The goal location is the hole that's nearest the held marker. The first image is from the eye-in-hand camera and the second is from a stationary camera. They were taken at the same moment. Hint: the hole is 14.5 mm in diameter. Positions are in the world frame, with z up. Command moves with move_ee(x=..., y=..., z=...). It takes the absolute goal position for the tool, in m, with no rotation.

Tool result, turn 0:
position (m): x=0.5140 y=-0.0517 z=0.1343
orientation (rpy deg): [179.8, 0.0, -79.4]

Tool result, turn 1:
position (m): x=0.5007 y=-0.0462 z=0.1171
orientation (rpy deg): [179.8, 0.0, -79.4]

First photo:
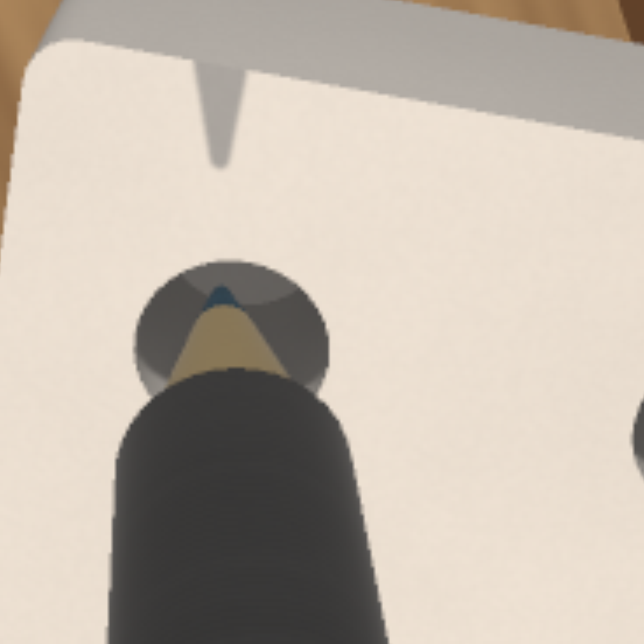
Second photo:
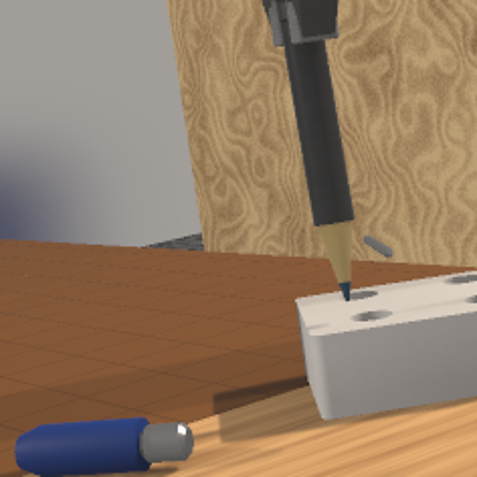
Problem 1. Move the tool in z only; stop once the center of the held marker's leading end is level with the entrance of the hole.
move_ee(x=0.5007, y=-0.0462, z=0.1108)
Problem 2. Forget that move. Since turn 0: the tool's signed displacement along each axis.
x=-0.0133 y=0.0055 z=-0.0172
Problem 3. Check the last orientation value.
[179.8, 0.0, -79.4]
